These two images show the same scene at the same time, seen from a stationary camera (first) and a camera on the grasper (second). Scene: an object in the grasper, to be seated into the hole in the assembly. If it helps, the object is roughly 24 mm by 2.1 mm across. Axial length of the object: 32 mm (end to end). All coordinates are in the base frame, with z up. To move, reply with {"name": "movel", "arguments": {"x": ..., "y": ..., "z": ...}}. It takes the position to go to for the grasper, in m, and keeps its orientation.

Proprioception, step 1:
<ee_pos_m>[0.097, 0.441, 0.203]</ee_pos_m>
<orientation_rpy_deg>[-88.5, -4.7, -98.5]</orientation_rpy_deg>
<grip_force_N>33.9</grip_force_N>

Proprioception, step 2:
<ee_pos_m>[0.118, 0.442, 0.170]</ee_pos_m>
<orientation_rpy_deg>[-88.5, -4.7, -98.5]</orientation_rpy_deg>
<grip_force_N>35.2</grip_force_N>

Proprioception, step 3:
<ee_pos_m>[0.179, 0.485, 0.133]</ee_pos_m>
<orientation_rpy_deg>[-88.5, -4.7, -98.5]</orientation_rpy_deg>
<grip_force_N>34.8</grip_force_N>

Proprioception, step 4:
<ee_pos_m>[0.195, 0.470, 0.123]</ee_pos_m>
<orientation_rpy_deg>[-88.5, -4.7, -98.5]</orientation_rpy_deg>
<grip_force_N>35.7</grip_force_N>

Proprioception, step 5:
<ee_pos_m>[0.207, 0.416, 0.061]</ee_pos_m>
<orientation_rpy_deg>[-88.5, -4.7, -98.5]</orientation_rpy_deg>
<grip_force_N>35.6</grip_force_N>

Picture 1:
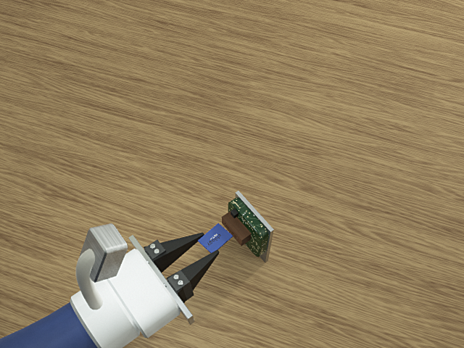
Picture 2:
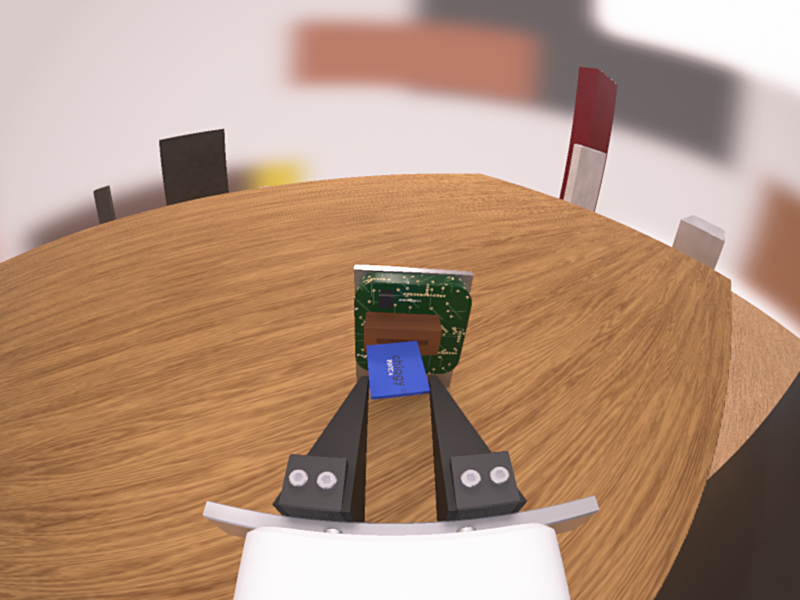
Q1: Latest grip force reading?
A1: 35.6 N
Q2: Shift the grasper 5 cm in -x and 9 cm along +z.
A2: {"name": "movel", "arguments": {"x": 0.157, "y": 0.416, "z": 0.151}}
